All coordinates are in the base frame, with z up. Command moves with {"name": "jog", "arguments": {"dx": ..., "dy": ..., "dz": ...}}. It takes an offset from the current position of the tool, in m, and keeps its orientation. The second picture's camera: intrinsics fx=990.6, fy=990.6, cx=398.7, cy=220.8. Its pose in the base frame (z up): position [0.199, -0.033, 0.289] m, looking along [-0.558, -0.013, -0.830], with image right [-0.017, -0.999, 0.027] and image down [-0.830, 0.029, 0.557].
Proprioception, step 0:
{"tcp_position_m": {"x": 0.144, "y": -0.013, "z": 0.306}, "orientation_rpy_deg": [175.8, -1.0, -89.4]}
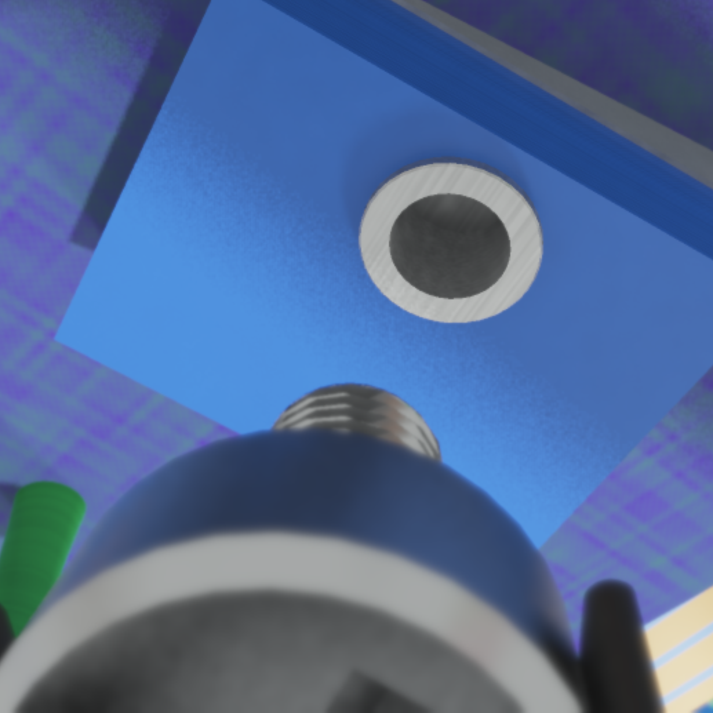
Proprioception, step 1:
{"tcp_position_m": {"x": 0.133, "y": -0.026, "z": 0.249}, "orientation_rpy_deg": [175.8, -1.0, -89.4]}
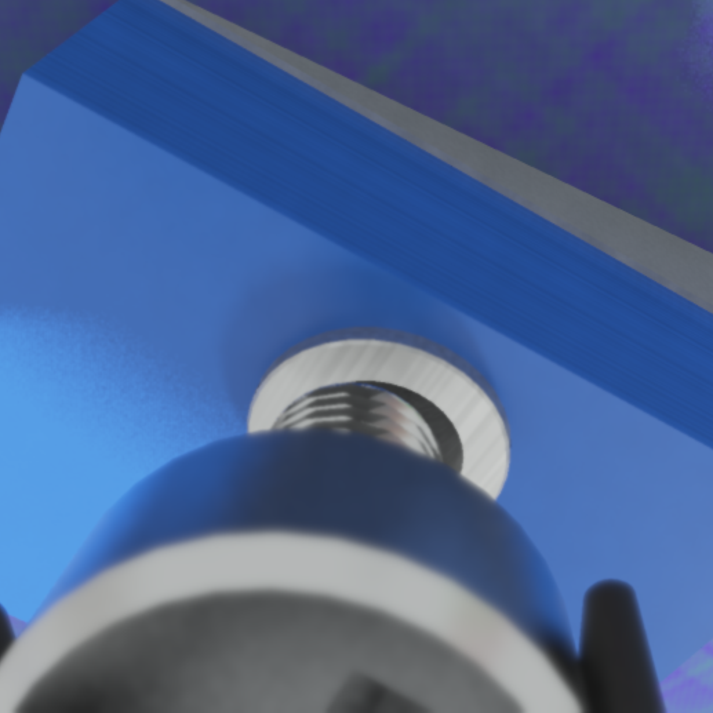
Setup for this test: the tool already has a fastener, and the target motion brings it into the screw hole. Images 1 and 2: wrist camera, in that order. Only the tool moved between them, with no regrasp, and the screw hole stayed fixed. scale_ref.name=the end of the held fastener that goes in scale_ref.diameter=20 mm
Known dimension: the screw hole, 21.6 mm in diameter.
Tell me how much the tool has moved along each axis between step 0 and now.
{"x": -0.011, "y": -0.013, "z": -0.057}
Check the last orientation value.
[175.8, -1.0, -89.4]
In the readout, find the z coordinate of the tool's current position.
0.249 m
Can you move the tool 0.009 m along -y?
{"name": "jog", "arguments": {"dx": 0.000, "dy": -0.009, "dz": 0.000}}
